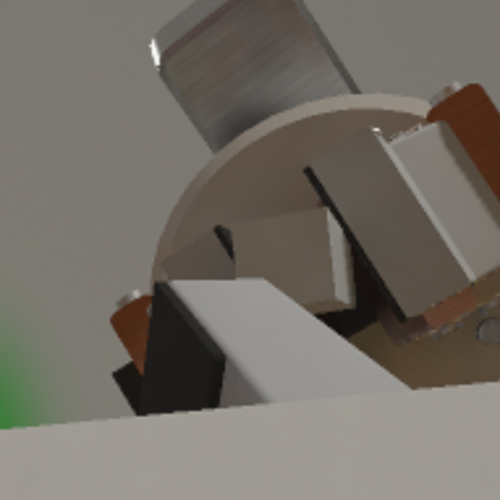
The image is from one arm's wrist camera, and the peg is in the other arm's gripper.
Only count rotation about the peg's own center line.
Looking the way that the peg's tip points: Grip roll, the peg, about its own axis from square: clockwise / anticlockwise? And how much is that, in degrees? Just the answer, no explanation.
anticlockwise, 23.9°

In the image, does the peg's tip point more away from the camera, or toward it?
toward

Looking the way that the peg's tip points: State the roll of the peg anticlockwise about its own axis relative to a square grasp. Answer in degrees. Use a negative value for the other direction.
23.9

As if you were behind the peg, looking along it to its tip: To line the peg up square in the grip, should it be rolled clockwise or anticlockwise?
clockwise
